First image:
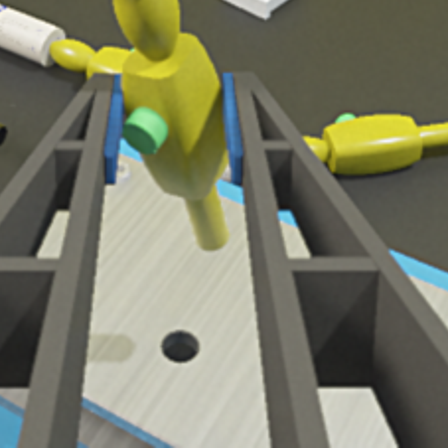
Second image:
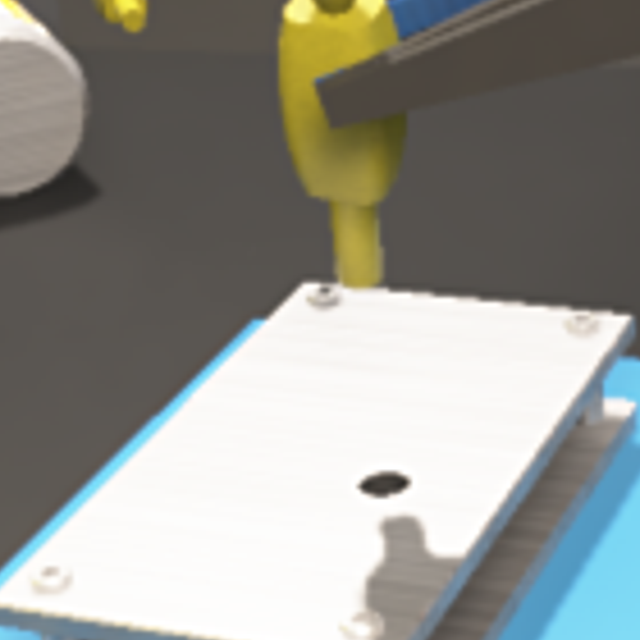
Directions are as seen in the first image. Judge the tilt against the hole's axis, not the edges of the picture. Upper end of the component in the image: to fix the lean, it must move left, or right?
right
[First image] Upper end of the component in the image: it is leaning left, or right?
left
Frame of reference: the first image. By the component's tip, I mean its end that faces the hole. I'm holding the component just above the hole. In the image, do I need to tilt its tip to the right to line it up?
No
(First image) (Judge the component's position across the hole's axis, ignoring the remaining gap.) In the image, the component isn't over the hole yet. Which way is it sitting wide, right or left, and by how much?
Right, 4.6 mm
